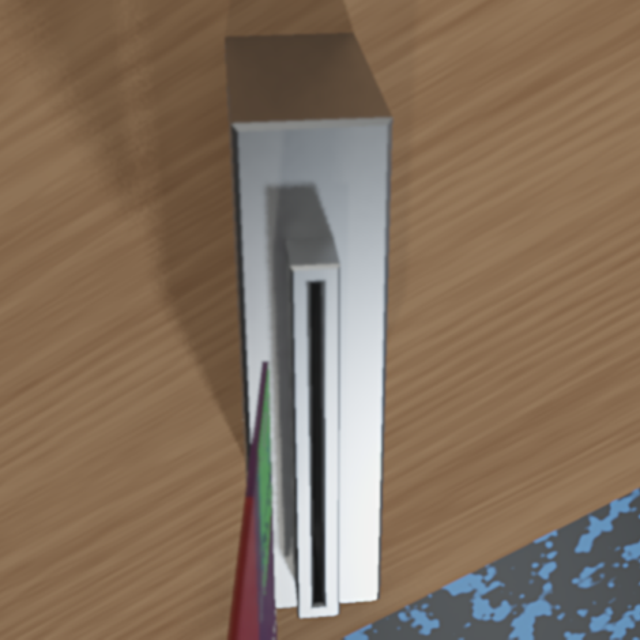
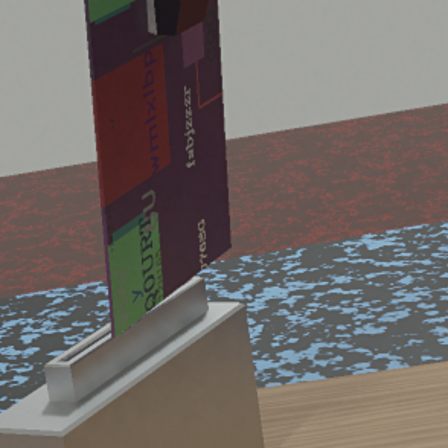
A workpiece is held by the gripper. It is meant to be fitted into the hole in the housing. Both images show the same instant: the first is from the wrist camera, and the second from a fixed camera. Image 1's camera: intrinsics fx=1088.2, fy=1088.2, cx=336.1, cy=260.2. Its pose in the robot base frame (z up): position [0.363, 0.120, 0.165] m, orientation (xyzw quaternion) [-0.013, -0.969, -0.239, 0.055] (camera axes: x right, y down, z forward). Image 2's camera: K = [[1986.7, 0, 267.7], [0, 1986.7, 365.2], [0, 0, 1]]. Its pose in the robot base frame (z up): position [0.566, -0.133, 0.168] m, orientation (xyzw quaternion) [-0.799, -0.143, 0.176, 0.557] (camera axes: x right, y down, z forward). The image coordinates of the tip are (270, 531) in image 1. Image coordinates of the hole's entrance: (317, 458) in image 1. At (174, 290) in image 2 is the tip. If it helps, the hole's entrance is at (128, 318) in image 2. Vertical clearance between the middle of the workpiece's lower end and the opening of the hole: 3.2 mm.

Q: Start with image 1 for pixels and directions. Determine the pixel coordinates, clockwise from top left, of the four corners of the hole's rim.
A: (310, 289), (322, 289), (323, 601), (313, 602)
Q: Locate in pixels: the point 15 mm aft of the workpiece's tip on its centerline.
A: (264, 608)
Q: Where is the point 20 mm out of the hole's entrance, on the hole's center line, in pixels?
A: (333, 561)
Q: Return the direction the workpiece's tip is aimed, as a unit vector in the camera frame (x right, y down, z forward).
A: [0.00, -0.42, 0.91]
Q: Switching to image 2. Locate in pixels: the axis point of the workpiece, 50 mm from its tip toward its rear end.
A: (159, 64)
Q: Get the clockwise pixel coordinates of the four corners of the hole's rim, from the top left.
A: (61, 359), (182, 280), (188, 280), (68, 359)
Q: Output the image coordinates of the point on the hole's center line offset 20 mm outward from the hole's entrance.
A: (114, 227)
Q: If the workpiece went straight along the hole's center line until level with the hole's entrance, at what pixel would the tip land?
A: (176, 305)
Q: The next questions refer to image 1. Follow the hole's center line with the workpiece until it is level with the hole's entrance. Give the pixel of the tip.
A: (269, 515)
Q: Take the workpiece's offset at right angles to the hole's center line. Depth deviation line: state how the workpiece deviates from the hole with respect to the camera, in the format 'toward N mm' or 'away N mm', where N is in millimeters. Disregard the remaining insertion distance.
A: away 9 mm
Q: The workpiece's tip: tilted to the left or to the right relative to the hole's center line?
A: Right
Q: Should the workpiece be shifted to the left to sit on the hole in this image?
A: No
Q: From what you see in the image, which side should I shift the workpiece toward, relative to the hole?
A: The right
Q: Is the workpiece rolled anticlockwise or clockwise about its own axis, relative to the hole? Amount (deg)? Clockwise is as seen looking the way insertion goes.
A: Clockwise, 0.1 deg
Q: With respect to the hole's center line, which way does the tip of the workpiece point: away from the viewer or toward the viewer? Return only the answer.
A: Away
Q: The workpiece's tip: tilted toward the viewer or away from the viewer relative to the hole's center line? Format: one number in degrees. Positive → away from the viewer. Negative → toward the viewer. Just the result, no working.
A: 3.7
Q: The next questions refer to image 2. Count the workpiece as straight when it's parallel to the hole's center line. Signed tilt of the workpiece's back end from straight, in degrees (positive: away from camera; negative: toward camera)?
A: -6.1°
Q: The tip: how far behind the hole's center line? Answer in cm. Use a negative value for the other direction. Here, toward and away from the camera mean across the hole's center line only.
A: 0.5
